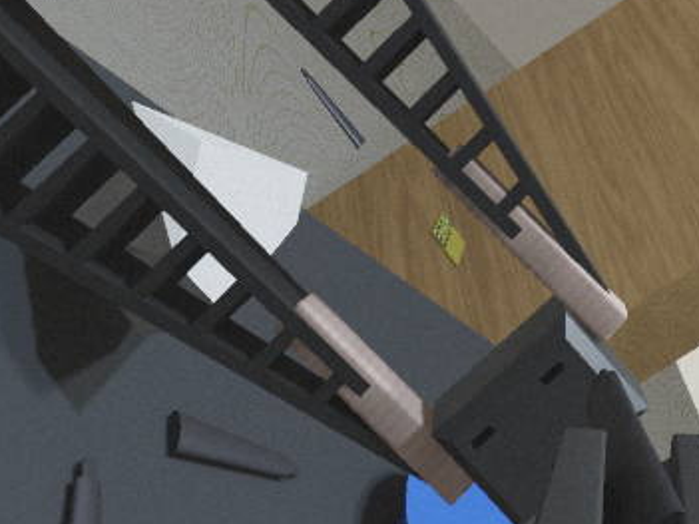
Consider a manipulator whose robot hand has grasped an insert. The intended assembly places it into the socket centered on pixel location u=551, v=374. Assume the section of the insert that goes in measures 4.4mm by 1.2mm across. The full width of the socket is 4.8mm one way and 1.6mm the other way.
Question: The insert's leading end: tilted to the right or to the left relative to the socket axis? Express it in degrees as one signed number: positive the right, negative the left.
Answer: 1

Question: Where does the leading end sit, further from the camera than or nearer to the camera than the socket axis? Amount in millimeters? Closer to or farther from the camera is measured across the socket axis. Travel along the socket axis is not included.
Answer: 0.5 mm nearer

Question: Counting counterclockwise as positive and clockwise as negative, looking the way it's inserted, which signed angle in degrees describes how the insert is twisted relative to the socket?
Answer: 17°

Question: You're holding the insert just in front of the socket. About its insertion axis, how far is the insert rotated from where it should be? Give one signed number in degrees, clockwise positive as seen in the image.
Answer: -17°

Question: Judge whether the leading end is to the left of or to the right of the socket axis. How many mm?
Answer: 7.1 mm right

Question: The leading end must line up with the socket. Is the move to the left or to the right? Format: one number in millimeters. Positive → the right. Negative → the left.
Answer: -7.1

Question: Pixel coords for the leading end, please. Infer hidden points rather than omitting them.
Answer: (598,376)

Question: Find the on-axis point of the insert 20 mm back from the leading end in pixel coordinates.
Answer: (613,431)

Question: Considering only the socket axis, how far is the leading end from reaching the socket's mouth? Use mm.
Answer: 8.0 mm

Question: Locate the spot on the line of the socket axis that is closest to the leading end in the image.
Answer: (555,393)

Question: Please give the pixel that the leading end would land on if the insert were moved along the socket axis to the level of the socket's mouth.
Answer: (592,358)
